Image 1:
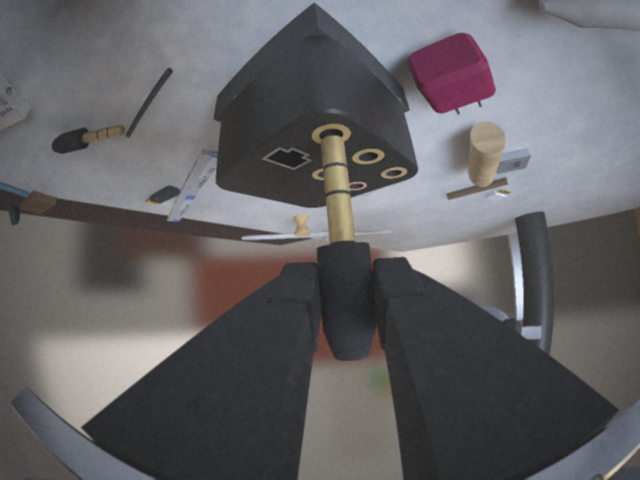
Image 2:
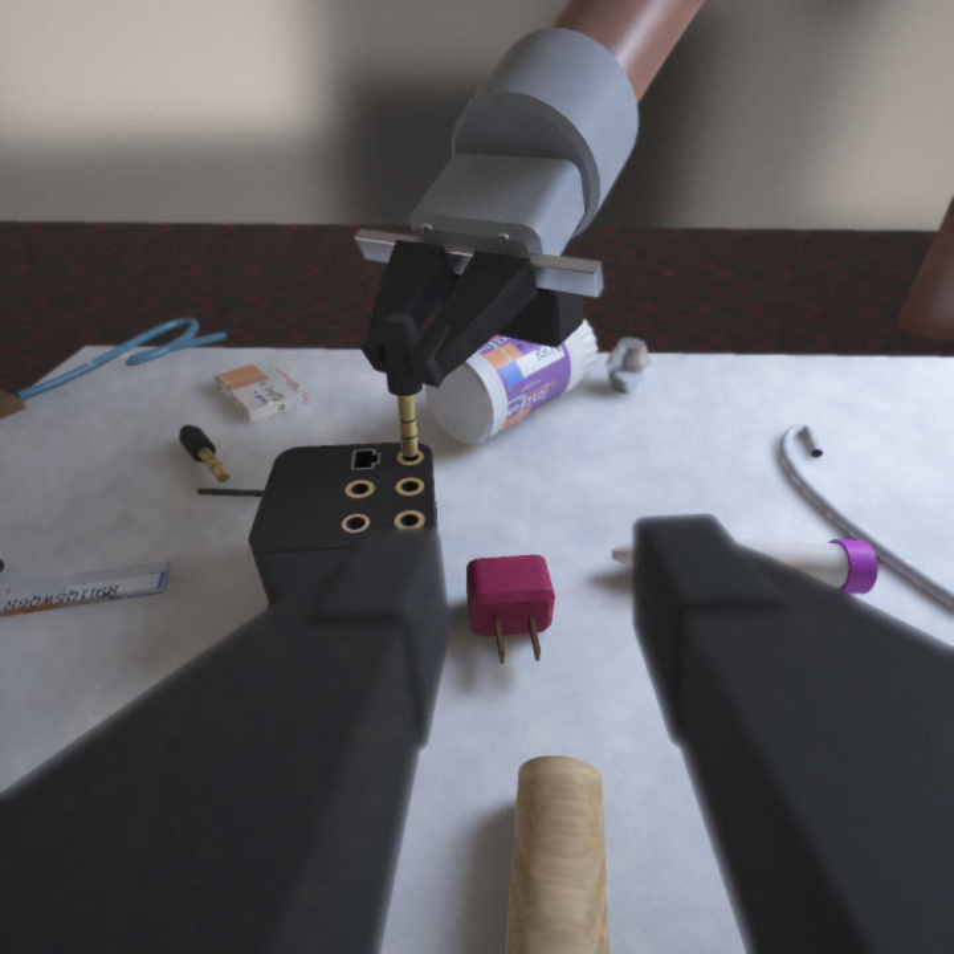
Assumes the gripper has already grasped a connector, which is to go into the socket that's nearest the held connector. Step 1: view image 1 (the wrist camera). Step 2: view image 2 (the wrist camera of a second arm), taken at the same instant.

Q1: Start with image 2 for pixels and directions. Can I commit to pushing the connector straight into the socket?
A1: Yes. It's lined up and straight, so guide it straight in.
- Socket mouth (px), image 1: (331,135)
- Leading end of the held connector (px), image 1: (331,139)
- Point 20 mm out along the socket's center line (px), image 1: (338,201)
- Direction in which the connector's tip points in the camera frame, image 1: [-0.08, -0.98, 0.17]
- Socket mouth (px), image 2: (410,457)
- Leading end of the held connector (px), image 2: (410,454)
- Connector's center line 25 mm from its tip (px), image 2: (406,399)
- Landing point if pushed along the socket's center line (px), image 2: (410,457)
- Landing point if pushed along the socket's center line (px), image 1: (331,134)
